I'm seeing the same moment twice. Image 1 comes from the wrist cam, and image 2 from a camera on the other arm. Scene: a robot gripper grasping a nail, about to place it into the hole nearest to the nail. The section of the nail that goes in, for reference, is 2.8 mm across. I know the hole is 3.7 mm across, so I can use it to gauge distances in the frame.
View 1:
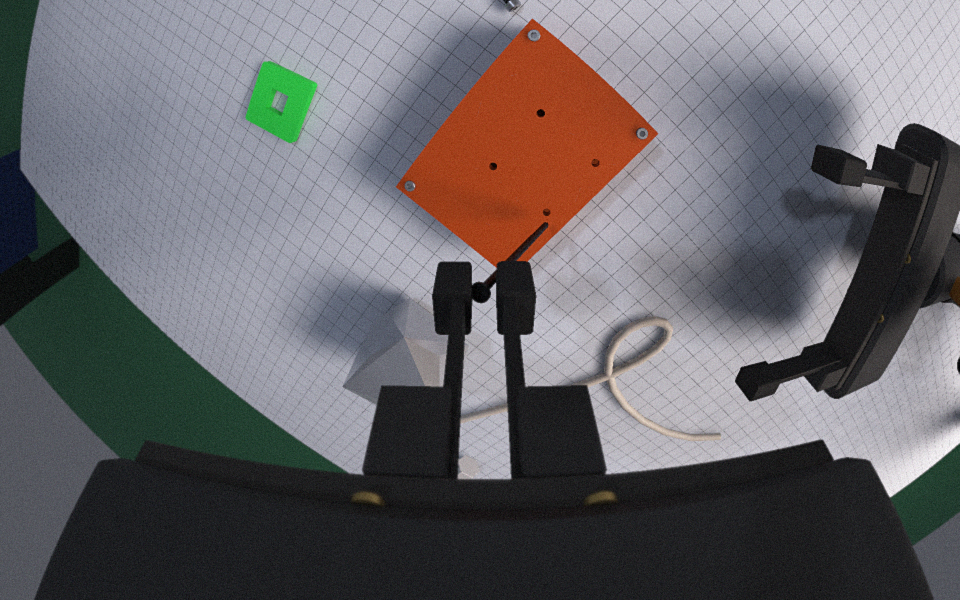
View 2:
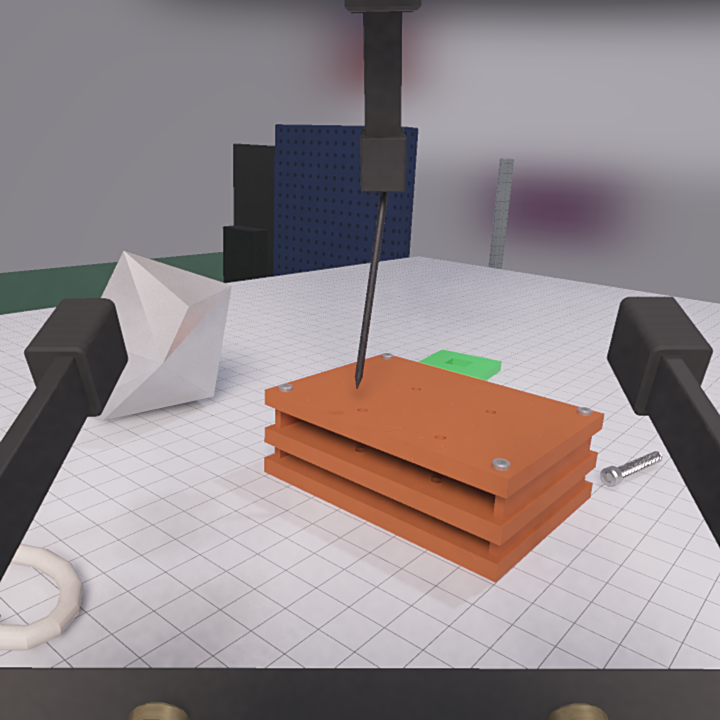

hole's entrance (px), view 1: (546, 212)
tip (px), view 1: (547, 222)
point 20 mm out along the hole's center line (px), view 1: (545, 227)
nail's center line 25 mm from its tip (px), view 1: (532, 238)
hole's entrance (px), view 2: (362, 410)
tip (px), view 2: (356, 389)
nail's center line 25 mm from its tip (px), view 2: (367, 317)
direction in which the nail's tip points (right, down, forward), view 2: [-0.14, 0.99, 0.08]
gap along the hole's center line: 7.9 mm
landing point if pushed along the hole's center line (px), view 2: (355, 410)
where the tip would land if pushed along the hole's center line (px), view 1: (547, 217)

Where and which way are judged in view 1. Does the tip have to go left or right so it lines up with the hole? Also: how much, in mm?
0.8 mm left

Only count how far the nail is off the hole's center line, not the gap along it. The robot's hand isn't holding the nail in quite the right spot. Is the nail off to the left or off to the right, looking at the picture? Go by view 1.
It's off to the right.

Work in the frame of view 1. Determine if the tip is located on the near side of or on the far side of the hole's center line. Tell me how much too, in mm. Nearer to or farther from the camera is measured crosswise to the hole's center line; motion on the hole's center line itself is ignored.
2.3 mm to the far side

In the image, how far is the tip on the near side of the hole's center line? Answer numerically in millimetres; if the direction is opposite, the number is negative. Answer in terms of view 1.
-2.3

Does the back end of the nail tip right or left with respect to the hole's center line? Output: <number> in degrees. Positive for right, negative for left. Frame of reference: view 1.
-13

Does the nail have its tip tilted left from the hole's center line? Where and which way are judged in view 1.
no

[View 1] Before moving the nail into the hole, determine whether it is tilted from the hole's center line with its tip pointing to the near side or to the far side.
far side

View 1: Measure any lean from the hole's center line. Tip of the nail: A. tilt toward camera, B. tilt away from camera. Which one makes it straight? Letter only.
A
